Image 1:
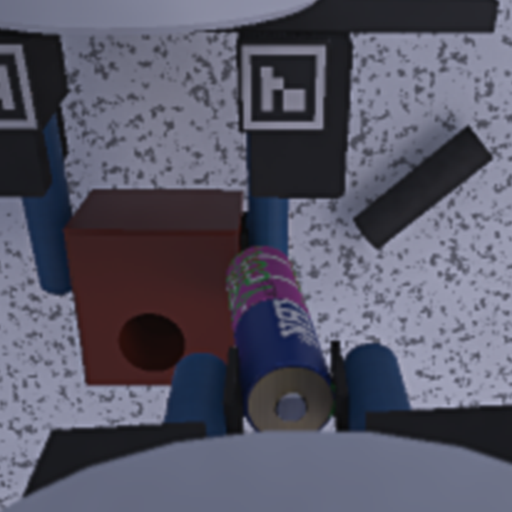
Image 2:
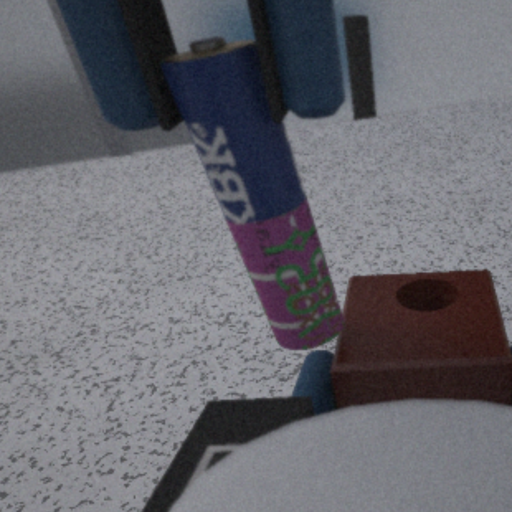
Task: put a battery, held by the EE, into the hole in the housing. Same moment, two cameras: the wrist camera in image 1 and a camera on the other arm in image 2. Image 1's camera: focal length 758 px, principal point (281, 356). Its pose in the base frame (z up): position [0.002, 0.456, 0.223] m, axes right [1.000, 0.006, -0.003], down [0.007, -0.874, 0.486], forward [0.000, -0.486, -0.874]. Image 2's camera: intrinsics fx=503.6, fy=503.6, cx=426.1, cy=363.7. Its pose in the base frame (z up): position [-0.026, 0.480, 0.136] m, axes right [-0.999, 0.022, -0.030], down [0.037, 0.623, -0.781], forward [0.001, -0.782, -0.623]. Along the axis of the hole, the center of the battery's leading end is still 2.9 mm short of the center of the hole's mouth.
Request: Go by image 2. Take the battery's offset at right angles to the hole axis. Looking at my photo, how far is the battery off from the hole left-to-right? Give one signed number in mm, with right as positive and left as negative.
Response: -26.3 mm
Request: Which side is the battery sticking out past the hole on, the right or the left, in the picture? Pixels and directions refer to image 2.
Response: left
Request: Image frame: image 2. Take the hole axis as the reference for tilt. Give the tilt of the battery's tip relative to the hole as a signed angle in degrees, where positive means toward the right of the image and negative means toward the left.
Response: +6°
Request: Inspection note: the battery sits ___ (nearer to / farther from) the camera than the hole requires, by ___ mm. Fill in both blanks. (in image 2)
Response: Nearer to, 13.8 mm
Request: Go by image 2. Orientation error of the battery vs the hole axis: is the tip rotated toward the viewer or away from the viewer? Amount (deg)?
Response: 0°
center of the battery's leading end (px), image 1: (260, 277)
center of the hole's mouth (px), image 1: (152, 343)
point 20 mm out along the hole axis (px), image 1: (138, 390)
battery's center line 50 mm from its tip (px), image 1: (290, 404)
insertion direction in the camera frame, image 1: [-0.01, -0.49, 0.87]
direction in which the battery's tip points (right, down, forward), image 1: [-0.11, -0.47, 0.87]
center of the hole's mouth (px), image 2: (427, 294)
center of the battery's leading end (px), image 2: (310, 330)
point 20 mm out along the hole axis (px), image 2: (423, 212)
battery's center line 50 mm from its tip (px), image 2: (209, 49)
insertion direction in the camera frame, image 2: [0.04, 0.78, 0.62]
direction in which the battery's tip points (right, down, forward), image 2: [0.15, 0.76, 0.63]
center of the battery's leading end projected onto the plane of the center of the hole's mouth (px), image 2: (313, 341)
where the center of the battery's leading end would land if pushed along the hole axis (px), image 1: (261, 272)
